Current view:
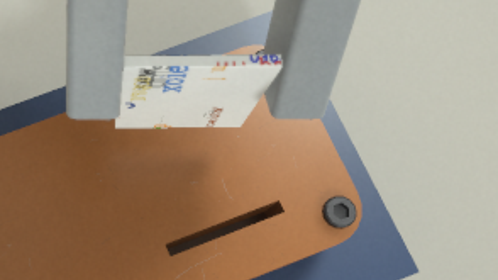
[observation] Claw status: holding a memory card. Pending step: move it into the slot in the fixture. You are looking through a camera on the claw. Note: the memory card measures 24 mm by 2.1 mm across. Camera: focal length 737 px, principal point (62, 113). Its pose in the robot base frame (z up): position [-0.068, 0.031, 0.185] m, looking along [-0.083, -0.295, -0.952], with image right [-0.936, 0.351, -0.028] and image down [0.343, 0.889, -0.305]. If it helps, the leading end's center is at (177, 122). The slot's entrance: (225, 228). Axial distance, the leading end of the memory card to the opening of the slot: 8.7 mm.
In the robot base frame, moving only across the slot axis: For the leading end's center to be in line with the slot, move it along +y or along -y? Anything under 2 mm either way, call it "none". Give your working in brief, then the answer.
Move right ≈ 9.5 mm, along [-0.94, 0.35, 0.00]
Move down in the image ≈ 19.0 mm, along [0.35, 0.94, 0.00]
y: 9.5 × 0.35 + 19.0 × 0.94 = 21.2 mm
So: +y
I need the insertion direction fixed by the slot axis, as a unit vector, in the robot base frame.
[0.00, 0.00, -1.00]
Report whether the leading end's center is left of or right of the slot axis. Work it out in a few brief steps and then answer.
Leading end at (177, 122), slot at (225, 228)
Gap along the axis ≈ 8.7 mm
Pushed straight in, it lands at (172, 135)
Its miss has a component of 47.8 px left
Scale that way ≈ 5.01 px/mm
Offset = 47.8 / 5.01 = 9.5 mm
So: left
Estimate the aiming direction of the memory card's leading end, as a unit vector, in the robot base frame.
[0.00, 0.00, -1.00]
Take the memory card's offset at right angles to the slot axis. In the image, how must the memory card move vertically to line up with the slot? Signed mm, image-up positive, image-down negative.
-19.0 mm
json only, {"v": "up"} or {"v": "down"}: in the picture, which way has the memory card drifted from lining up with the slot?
{"v": "up"}
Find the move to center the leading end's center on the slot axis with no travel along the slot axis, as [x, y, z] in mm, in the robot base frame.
[-2.2, 21.2, 0.0]
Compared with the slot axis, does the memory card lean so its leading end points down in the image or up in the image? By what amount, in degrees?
0 degrees
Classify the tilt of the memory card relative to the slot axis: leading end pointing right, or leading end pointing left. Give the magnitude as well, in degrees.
0 degrees
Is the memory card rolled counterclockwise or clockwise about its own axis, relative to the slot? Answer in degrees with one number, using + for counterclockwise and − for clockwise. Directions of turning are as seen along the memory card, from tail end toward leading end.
-21
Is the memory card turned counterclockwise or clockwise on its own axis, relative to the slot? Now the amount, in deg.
clockwise, 21 degrees
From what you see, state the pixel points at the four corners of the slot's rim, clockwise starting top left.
(165, 244), (279, 200), (284, 212), (170, 256)
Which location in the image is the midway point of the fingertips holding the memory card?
(190, 101)
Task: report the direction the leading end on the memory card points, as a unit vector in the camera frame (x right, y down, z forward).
[0.03, 0.31, 0.95]
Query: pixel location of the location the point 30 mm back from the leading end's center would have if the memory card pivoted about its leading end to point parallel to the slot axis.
(200, 65)
